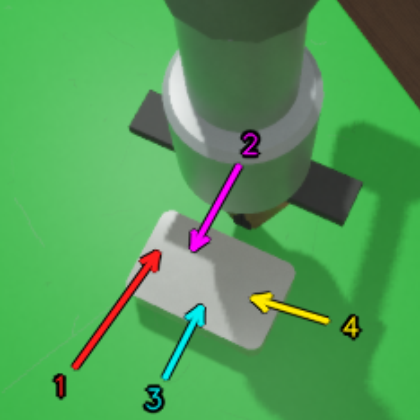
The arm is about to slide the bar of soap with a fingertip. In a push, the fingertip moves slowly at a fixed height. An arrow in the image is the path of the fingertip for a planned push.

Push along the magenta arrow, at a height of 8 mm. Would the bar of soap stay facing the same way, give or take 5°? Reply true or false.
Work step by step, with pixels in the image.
The push goes from (238, 166) to (193, 248).
In the image, it goes mostly down.
The center of mass is at (211, 284).
The push's line passes left of the center of mass.
Pushing down, left of the center of mass, turns it counterclockwise.
Answer: false
